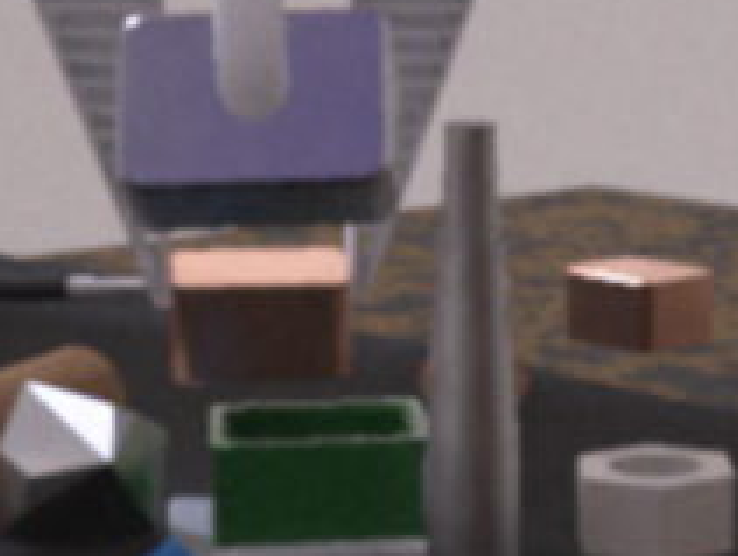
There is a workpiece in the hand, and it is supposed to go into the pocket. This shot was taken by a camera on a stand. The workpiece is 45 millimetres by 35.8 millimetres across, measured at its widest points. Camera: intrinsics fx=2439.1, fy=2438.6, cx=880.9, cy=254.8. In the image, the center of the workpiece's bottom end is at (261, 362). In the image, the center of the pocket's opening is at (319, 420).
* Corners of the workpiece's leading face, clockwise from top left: (175, 346), (343, 341), (350, 379), (174, 384)
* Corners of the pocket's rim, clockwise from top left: (227, 408), (403, 402), (414, 433), (229, 441)
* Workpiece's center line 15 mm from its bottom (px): (261, 307)
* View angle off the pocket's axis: 76.8°
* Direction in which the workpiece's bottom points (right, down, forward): [-0.05, 0.97, 0.24]
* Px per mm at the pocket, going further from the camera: 0.9
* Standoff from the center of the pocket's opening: 12.4 mm
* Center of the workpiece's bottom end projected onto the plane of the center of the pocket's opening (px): (262, 408)
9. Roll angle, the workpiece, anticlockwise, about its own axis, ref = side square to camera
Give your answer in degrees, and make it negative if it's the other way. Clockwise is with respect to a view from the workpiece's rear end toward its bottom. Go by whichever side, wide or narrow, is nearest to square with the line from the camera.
1.2
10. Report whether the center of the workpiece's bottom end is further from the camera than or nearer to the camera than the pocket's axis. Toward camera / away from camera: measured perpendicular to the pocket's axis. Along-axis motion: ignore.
Further
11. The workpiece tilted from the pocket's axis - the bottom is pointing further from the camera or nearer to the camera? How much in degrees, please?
Further, 4.9°
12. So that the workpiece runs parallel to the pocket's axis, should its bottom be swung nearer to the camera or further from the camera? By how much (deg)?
Nearer, 4.9°
